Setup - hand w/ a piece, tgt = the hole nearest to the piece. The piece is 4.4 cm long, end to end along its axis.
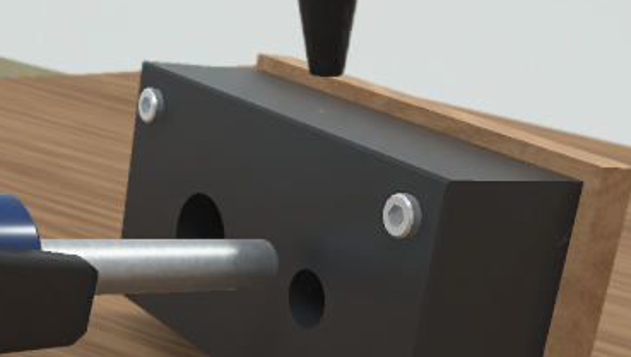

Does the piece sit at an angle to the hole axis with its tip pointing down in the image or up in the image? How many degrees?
Down, 1 deg
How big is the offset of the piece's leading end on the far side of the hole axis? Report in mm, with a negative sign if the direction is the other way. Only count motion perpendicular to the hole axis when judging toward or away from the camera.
3.2
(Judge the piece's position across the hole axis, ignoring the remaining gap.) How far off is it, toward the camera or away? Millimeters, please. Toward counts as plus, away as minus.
-3.2 mm
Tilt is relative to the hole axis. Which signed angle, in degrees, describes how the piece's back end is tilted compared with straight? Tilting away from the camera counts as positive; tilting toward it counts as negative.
-5°
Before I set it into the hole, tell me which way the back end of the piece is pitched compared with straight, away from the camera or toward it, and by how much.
Toward the camera by 5°
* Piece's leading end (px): x=263, y=264
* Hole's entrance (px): x=306, y=298
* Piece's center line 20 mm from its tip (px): x=124, y=266
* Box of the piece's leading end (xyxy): [248, 239, 280, 288]
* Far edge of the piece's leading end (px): x=248, y=265
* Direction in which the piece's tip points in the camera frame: [0.71, -0.02, 0.71]
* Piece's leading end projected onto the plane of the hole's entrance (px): x=288, y=262
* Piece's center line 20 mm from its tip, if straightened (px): x=115, y=271
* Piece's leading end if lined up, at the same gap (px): x=281, y=300
